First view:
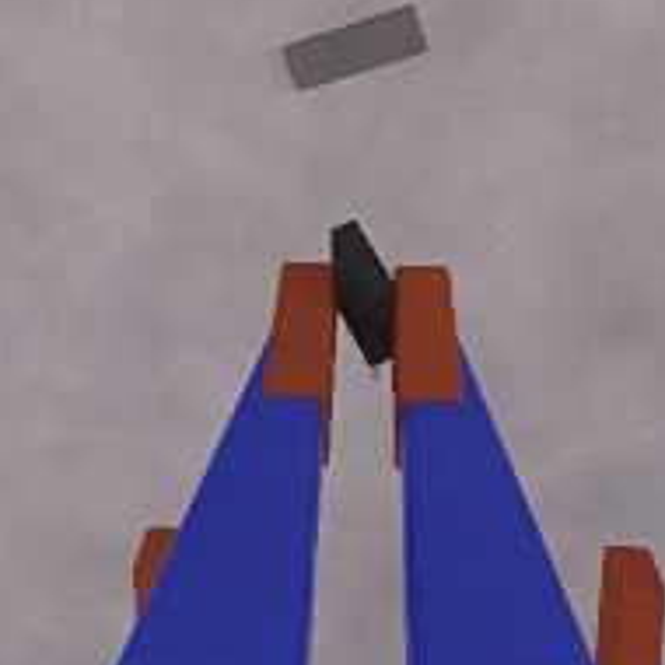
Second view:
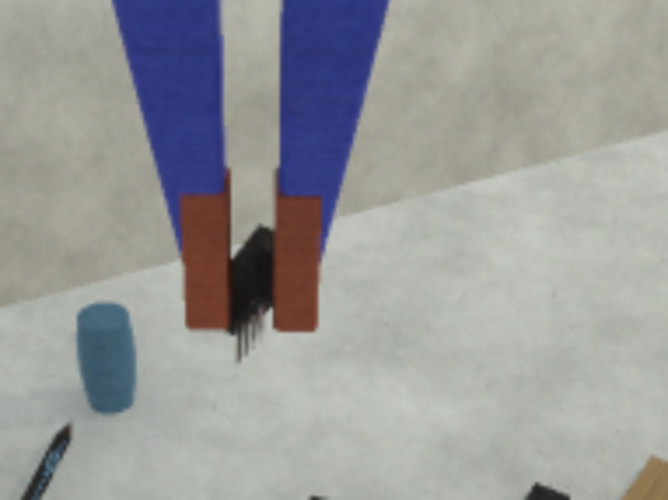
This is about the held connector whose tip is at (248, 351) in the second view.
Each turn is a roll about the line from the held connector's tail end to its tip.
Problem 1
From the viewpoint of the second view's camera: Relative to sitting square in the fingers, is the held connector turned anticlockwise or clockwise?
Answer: clockwise
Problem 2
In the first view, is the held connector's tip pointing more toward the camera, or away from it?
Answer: away
